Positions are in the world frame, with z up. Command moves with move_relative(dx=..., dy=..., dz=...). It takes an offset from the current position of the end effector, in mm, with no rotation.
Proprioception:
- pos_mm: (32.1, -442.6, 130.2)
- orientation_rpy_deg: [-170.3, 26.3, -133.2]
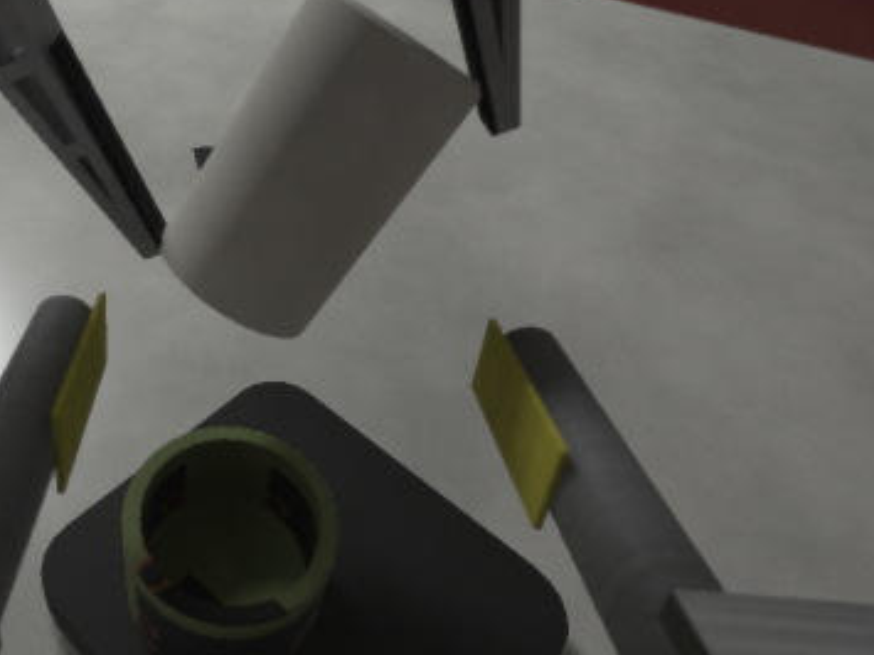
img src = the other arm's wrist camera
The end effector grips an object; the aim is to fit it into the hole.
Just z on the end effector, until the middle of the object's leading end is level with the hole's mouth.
move_relative(dx=0.0, dy=0.0, dz=-28.2)
